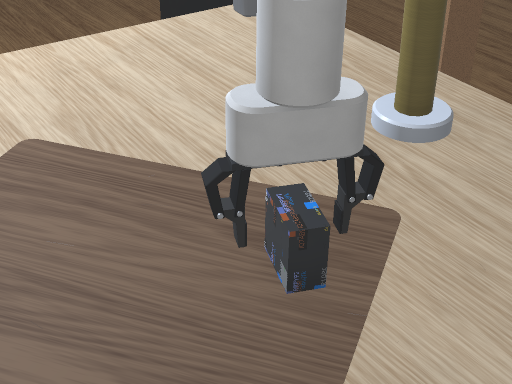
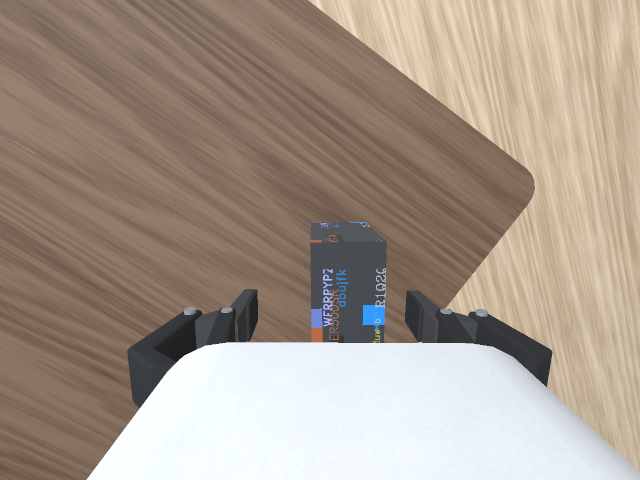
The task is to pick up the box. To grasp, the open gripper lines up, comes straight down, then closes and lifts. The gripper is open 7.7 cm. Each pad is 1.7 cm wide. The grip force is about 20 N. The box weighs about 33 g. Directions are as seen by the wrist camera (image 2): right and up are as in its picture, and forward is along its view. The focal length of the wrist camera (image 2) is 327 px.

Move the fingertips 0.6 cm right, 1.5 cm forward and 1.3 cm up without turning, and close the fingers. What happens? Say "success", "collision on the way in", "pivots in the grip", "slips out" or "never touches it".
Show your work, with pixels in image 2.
Open fingertips: (273, 276) and (409, 277)
Their height above the table: 2.1 cm
Way in: clear.
The fingers overlap it by 4.0 cm from their tips.
Width at the pads: 3.3 cm
Once gripped, the pads press on it head-on.
Weight: about 33 g
Center of mass: (342, 289), 0.4 cm horizontally from the middle of where it's gripped
The pads can hold that.
Answer: success
